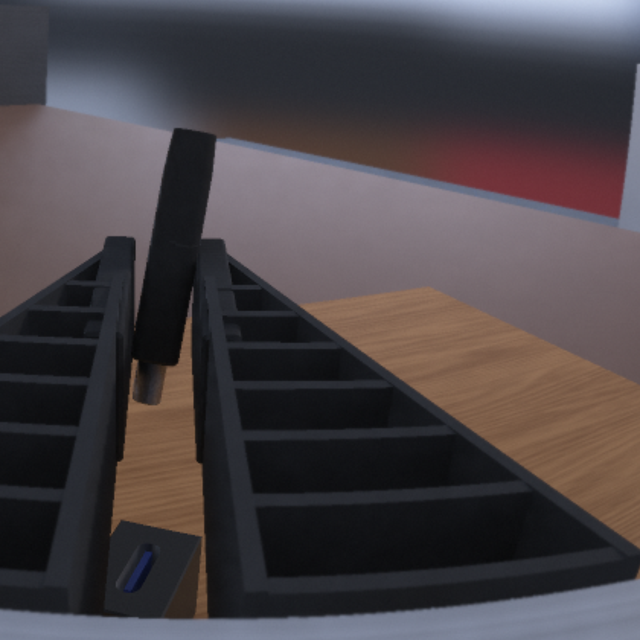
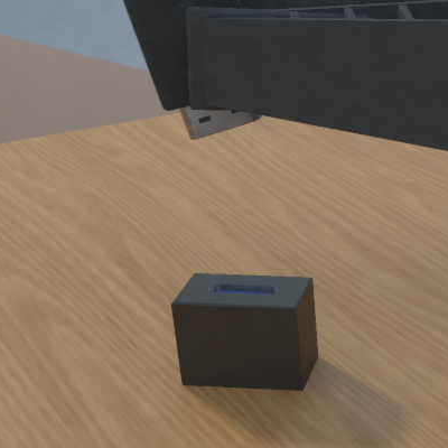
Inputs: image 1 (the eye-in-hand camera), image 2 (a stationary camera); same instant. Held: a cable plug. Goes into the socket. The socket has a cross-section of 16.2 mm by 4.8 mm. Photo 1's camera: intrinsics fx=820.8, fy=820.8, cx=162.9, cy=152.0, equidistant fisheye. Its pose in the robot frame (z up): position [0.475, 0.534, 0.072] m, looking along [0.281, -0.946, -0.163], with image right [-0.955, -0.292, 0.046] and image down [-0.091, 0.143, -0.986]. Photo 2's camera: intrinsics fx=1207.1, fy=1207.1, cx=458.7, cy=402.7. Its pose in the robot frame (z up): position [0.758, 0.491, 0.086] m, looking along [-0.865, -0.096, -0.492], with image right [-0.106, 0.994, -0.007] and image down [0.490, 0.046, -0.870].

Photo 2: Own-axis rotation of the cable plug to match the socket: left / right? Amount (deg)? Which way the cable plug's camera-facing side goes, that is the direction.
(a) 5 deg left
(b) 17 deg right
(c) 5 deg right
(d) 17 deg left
d
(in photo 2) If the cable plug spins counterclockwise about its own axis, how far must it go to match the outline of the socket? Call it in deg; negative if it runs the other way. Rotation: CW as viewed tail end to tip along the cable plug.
-17
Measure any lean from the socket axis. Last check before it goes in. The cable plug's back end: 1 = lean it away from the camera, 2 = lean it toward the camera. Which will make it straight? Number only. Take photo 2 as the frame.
2
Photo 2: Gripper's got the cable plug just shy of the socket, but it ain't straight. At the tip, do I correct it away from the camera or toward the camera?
Away
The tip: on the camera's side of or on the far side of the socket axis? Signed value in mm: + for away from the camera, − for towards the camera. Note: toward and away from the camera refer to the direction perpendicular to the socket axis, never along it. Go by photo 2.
0.0
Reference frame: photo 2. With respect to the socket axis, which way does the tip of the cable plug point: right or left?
right
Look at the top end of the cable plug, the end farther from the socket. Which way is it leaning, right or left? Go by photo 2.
Left
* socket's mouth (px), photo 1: [138, 567]
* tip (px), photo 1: [146, 394]
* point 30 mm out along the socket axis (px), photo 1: [144, 431]
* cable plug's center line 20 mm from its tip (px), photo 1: [167, 278]
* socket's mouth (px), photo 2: [243, 289]
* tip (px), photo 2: [226, 128]
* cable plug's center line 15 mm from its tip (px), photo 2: [202, 58]
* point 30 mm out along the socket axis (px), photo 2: [230, 162]
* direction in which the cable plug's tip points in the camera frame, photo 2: [0.26, 0.88, 0.40]
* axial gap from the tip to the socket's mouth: 37.3 mm
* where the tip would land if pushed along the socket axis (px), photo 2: [243, 289]
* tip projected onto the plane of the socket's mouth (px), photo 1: [138, 567]
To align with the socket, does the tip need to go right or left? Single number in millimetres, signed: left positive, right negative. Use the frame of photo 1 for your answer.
0.0
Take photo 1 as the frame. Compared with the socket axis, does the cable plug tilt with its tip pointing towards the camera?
yes
